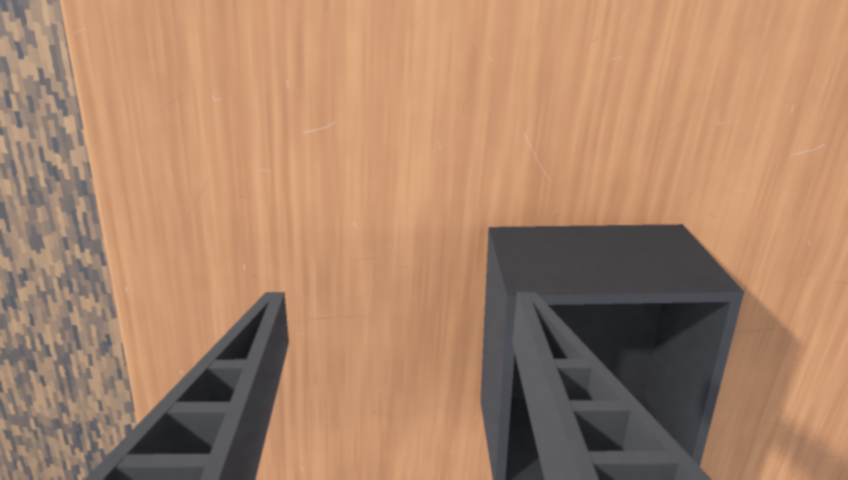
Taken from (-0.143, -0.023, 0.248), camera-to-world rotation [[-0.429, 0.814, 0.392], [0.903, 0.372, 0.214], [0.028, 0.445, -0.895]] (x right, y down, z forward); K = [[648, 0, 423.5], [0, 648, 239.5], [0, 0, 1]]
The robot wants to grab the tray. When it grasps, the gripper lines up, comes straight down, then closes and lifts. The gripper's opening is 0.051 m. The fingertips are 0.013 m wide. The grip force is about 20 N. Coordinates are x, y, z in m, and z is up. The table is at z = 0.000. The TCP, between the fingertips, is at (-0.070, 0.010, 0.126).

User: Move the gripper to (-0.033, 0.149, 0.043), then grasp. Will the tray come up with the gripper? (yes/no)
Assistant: yes

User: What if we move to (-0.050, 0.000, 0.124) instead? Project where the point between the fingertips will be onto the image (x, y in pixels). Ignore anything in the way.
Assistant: (328, 361)

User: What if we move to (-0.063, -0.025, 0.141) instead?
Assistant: (227, 323)

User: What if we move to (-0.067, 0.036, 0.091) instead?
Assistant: (482, 289)

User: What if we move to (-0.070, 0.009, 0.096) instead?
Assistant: (399, 254)
